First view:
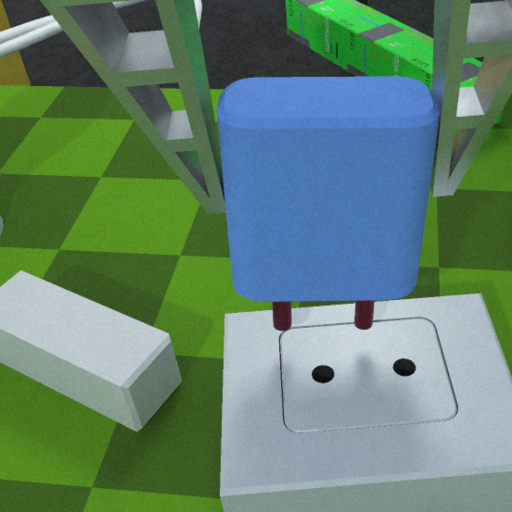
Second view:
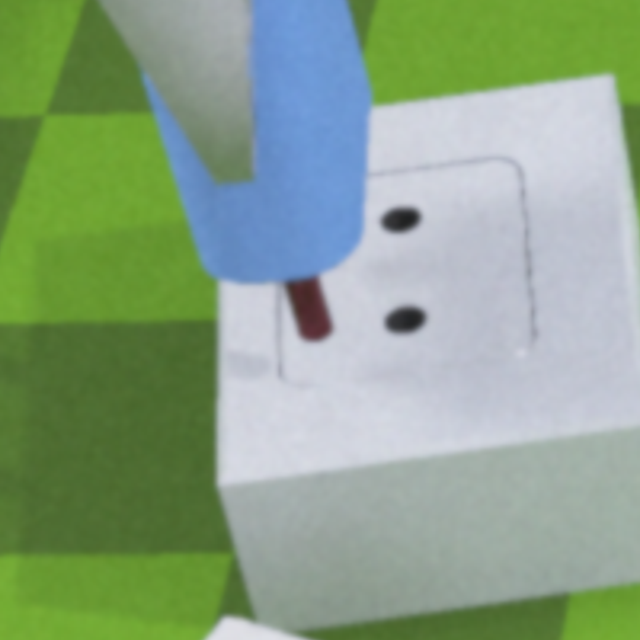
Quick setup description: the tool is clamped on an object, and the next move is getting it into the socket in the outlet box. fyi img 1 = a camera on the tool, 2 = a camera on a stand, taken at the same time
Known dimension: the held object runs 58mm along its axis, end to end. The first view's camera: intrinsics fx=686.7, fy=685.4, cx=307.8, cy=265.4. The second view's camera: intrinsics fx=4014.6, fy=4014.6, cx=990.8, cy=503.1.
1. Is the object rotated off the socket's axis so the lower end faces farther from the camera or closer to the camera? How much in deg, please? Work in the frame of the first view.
3° closer
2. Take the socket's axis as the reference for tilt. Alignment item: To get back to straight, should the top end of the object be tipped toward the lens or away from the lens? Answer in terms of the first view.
The top end should be tipped 3° toward the lens.
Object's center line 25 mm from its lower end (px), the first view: (324, 241)
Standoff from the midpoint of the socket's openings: 6.8 mm
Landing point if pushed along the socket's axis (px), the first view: (323, 344)
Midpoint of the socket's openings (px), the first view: (363, 370)
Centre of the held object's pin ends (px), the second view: (320, 283)
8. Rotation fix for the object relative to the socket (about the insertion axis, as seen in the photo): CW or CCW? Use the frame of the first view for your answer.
CCW
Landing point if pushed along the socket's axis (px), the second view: (330, 325)
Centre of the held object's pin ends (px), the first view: (322, 325)
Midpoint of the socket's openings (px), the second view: (403, 269)
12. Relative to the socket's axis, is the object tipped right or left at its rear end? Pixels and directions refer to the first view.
Right
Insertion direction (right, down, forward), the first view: [0.04, 0.74, 0.68]
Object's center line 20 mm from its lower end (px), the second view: (281, 151)
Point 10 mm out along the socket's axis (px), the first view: (364, 342)
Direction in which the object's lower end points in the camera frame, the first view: [0.00, 0.77, 0.64]
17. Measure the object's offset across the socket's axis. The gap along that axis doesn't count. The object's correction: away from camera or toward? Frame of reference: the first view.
Toward the camera.
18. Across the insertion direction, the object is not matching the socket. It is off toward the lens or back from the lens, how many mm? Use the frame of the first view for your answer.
Back from the lens, 8.2 mm.
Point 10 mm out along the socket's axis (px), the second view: (389, 207)
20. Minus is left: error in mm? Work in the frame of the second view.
-10.0 mm
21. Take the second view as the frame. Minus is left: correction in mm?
10.0 mm
